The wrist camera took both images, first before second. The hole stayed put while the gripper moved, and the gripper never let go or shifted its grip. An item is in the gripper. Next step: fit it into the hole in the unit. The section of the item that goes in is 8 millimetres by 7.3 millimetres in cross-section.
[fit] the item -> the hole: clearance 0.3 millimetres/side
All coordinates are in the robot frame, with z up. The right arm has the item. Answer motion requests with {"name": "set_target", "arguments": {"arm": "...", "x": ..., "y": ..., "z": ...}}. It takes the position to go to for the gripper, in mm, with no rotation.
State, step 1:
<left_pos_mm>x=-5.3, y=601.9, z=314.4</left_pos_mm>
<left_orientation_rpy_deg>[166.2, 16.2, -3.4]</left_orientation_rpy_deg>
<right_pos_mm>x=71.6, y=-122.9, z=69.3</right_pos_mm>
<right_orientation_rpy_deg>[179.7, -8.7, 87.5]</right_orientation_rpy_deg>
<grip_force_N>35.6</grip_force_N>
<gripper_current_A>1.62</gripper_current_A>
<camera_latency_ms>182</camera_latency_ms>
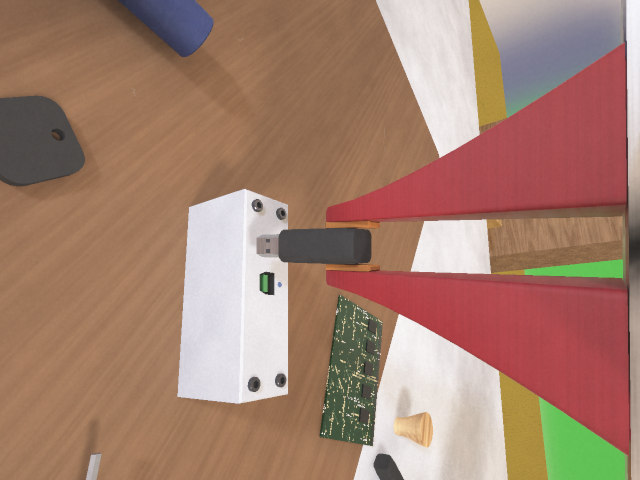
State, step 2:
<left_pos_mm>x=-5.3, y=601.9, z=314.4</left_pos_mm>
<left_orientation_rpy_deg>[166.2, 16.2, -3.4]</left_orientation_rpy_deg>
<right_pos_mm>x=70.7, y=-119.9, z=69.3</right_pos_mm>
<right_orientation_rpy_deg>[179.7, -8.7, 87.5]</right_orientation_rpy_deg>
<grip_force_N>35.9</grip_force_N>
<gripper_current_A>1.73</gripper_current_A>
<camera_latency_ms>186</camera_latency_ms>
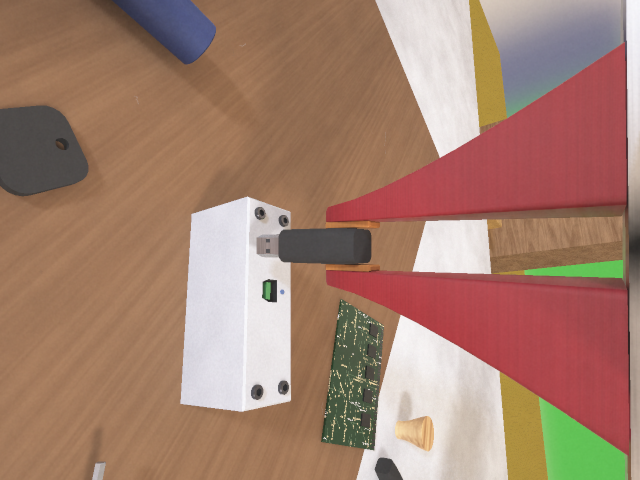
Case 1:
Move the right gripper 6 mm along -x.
{"name": "set_target", "arguments": {"arm": "right", "x": 64.7, "y": -119.9, "z": 69.3}}
